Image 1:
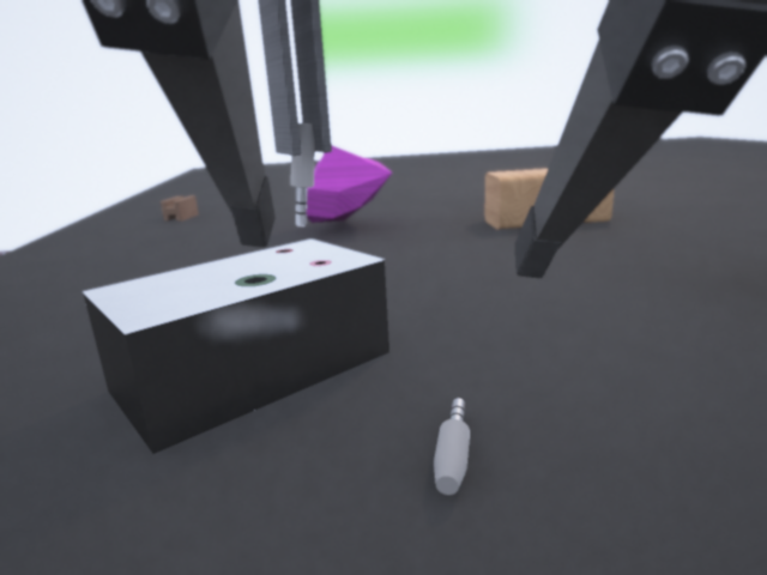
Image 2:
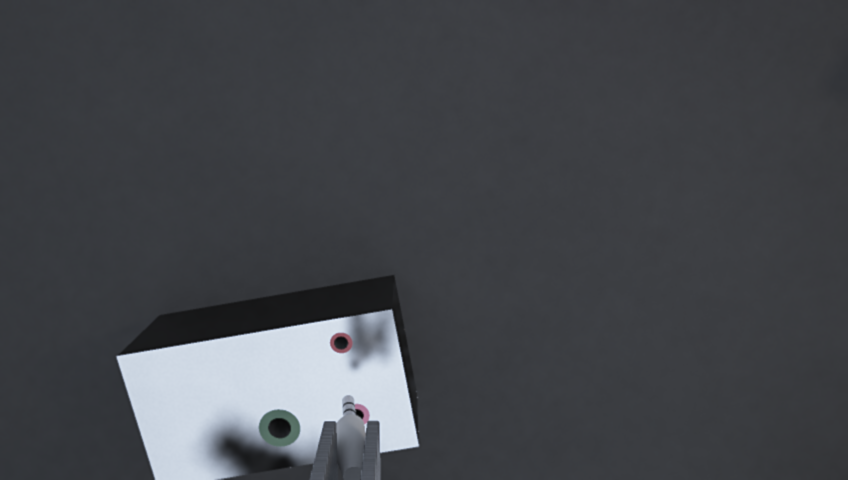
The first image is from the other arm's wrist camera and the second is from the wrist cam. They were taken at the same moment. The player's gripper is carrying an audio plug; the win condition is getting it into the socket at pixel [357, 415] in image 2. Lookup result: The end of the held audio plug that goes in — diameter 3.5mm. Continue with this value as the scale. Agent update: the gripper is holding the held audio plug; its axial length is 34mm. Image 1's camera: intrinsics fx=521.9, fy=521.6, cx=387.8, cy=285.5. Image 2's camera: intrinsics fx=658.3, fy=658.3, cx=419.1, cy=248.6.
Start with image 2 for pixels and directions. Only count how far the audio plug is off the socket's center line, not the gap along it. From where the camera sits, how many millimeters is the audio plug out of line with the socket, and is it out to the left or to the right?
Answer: 3.4 mm, to the left
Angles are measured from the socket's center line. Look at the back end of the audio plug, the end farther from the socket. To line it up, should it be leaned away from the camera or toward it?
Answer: Toward it
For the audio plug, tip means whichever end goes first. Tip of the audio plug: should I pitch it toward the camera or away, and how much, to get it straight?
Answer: Away, 2°
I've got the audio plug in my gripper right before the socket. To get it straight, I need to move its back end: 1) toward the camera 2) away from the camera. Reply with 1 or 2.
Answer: 1
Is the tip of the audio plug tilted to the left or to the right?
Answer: The tip is tilted to the left.
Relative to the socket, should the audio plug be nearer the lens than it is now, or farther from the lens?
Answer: Farther
